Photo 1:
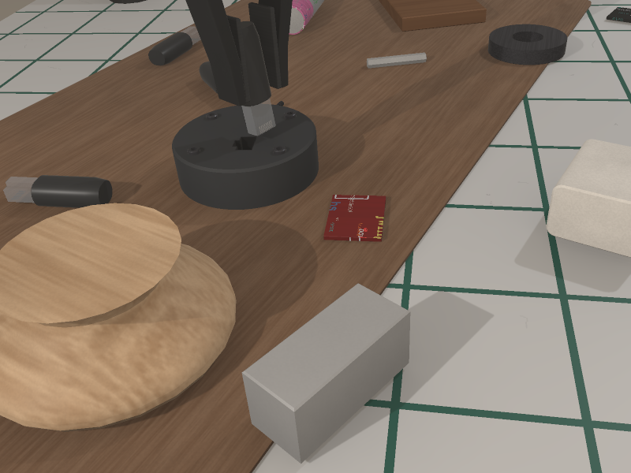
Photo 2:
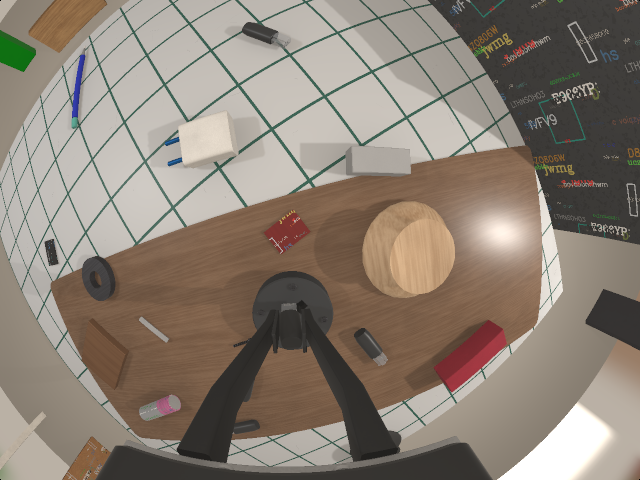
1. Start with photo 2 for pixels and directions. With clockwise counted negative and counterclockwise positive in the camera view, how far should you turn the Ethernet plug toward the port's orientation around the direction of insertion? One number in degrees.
+39°
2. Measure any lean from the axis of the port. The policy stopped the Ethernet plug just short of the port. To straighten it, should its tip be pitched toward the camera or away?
Its tip should be pitched away from the camera.
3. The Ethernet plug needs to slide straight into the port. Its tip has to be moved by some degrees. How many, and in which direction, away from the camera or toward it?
6 degrees, away from the camera.
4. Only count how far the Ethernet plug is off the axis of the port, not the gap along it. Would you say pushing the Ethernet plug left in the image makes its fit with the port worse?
Yes
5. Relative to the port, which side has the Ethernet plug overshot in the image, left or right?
Left
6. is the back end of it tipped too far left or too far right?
right
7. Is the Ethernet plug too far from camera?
No
